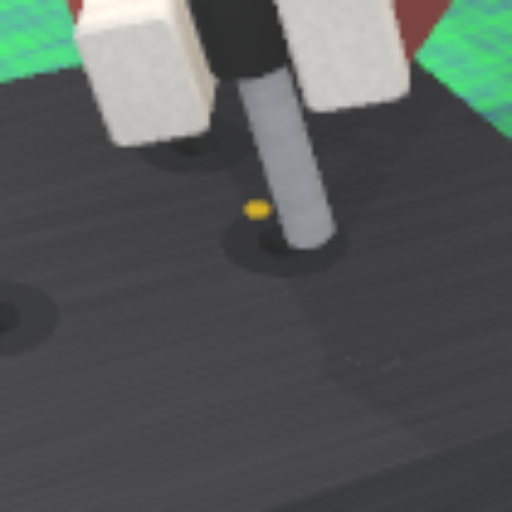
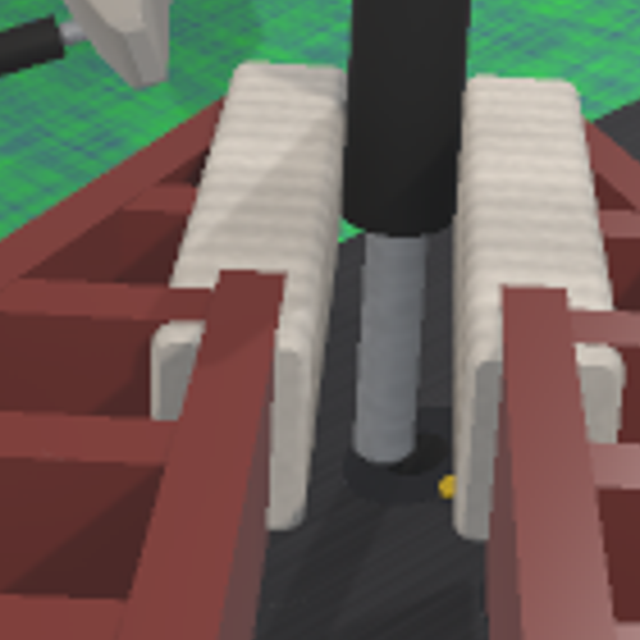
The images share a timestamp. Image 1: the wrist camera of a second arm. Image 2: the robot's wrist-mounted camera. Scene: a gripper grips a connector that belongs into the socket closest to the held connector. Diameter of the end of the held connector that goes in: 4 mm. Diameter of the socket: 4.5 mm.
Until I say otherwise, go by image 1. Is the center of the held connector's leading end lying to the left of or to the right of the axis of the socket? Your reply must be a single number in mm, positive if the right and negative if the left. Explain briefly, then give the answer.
Tip at (312, 238), socket at (284, 241)
Gap along the axis ≈ 0.5 mm
Pushed straight in, it lands at (312, 243)
Its miss has a component of 27.4 px to the right
Scale that way ≈ 12.29 px/mm
Offset = 27.4 / 12.29 = 2.2 mm
Answer: 2.2
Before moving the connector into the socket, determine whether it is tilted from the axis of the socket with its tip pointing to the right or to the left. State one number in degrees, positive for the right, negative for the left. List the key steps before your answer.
Tip at (312, 238)
20 mm back along its center line: (248, 30)
If it were straight, that would be at (317, 15)
The difference has a component of 68.6 px to the left
At about 13.28 px/mm, that's 68.6 / 13.28 = 5.2 mm
Its rear end leans asin(5.2 / 20) = 15° that way, so its tip points to the right
Answer: 15
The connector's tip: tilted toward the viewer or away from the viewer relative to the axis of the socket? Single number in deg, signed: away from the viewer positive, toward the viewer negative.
4
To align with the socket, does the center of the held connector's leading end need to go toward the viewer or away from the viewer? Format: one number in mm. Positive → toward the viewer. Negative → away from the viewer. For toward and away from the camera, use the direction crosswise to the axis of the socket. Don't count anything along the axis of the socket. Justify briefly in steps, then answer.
Image 1: tip at (312, 238), socket at (284, 241)
Image 2: tip at (383, 453), socket at (417, 454)
Let g be the gap along the axis, d the offset away from image 1's camera, and s the offset to the right in image 1
s ≈ 2.2 mm
In image 1 it looks 0.3 mm out along the axis: 0.84 g + 0.54 d = 0.3
In image 2 it looks 0.7 mm out along the axis: 0.81 g - 0.59 d + 0.05 s = 0.7
Solving: g = 0.5 mm, d = -0.3 mm
Answer: -0.3
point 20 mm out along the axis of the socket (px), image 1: (287, 19)
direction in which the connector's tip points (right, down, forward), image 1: [0.27, 0.76, 0.59]
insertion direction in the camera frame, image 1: [0.01, 0.83, 0.56]
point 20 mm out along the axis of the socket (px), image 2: (355, 202)
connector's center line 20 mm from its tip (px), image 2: (400, 183)
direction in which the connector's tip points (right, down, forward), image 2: [-0.07, 0.95, 0.30]
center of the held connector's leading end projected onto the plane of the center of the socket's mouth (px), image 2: (384, 459)
